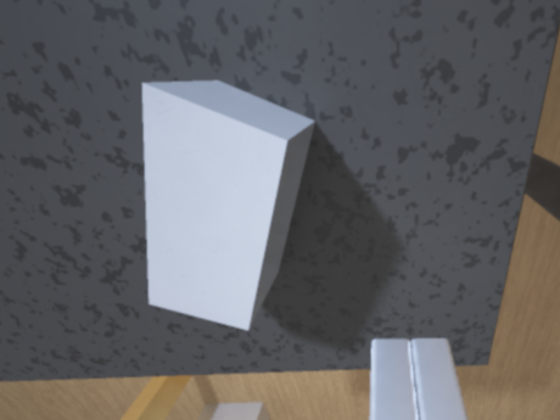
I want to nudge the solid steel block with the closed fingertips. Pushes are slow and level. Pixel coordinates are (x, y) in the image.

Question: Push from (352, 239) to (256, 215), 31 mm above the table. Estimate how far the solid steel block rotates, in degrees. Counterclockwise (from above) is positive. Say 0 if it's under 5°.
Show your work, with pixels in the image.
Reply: In the image, it goes mostly left.
The center of mass is at (233, 210).
The push's line passes through the center of mass.
Pushing left, through the center of mass, slides it with almost no turn.
Answer: 0
